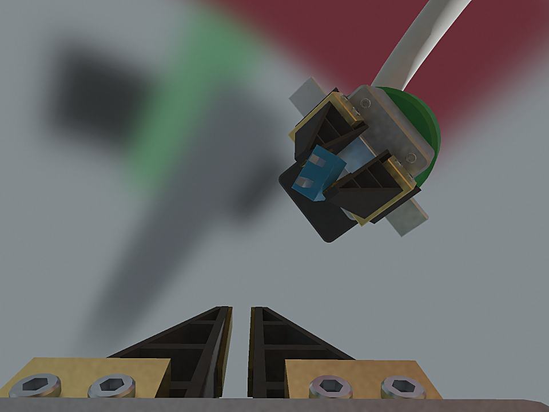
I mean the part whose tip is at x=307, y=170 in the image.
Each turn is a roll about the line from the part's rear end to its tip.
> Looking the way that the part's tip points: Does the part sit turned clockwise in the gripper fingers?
Yes

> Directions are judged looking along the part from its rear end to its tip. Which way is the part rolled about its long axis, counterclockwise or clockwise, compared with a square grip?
Clockwise

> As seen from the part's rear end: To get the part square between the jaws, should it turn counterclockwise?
Yes

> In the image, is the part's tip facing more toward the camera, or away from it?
Toward
